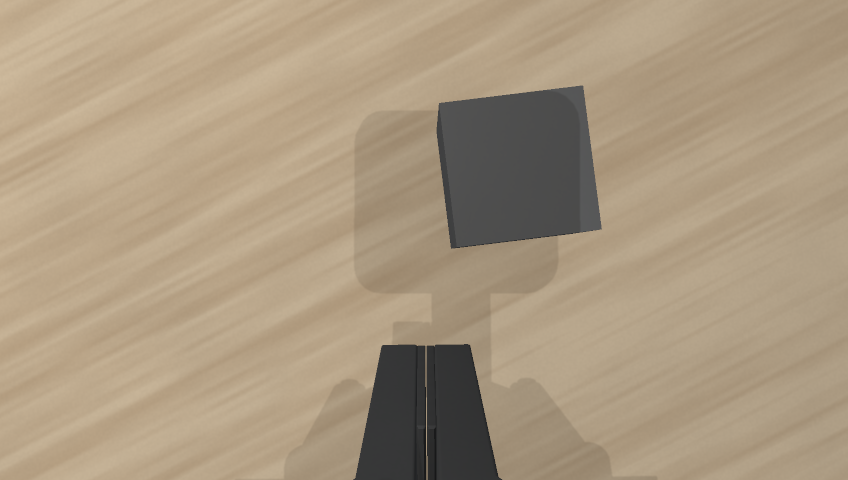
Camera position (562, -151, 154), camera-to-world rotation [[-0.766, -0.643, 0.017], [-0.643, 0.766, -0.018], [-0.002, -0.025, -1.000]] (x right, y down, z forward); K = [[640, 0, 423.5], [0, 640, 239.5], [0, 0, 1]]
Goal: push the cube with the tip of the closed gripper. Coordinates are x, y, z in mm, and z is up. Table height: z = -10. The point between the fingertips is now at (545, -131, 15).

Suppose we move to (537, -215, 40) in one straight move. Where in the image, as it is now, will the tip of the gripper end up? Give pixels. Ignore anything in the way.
(761, 70)

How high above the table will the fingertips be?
50 mm

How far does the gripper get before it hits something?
All the way

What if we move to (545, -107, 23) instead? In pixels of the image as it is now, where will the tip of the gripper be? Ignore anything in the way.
(349, 477)

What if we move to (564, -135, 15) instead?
(369, 310)

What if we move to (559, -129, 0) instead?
(373, 337)
